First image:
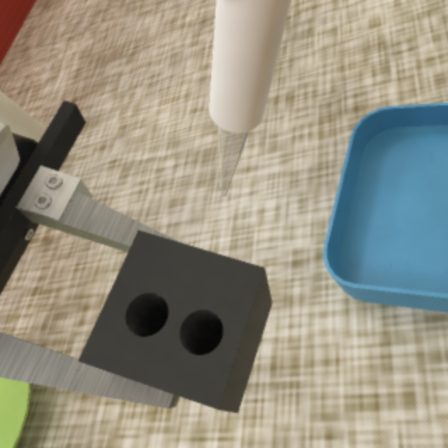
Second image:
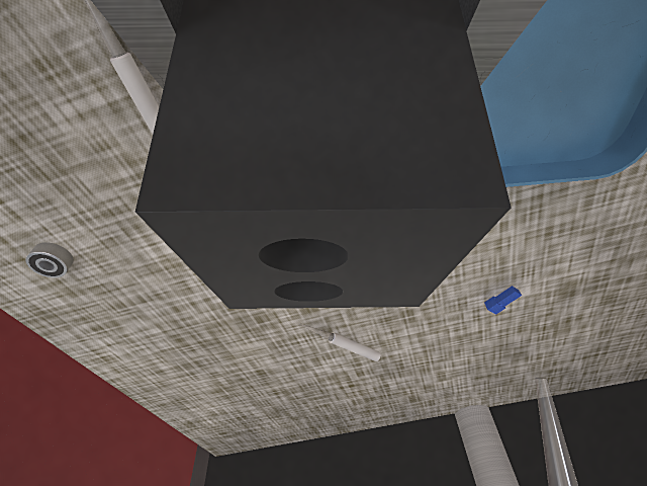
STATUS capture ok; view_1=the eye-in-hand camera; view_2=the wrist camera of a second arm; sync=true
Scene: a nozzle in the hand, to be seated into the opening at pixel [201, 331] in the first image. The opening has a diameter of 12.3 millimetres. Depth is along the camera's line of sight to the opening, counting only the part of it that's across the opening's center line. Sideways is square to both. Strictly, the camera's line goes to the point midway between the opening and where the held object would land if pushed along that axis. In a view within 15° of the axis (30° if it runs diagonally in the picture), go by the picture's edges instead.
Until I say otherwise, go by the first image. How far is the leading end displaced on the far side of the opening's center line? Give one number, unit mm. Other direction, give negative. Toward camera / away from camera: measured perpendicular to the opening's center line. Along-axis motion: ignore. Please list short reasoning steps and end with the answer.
The first image: leading end at (223, 194), opening at (201, 331)
The second image: leading end at (540, 378), opening at (308, 292)
Let g be the gap along the axis, d the offset away from the first image's camera, and s the offset to the right in the first image
s ≈ 23.2 mm
In the first image it looks 21.1 mm out along the axis: 0.23 g + 0.92 d - 0.32 s = 21.1
In the second image it looks 12.8 mm out along the axis: 0.96 g - 0.22 d + 0.18 s = 12.8
Solving: g = 15.2 mm, d = 27.2 mm
Final answer: 27.2
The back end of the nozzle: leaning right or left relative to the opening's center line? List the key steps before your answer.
Leading end at (223, 194)
50 mm back along its center line: (239, 90)
If it were straight, that would be at (190, 91)
The difference has a component of 43.2 px right
At about 5.02 px/mm, that's 43.2 / 5.02 = 8.6 mm
Its back end leans asin(8.6 / 50) = 10° that way, so its leading end points left
Final answer: Right
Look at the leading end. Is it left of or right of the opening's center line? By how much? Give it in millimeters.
23.2 mm right
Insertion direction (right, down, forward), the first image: [0.02, 0.45, 0.89]
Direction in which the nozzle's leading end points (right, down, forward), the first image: [-0.17, 0.46, 0.87]
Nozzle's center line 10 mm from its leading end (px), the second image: (556, 451)
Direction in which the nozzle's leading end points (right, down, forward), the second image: [-0.08, -0.97, 0.24]
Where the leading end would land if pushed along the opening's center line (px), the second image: (517, 282)
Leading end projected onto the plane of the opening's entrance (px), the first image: (230, 214)
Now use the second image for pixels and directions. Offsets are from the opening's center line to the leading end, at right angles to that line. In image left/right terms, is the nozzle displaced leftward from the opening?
No
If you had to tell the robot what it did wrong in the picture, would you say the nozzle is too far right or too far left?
I'd say it's too far right.
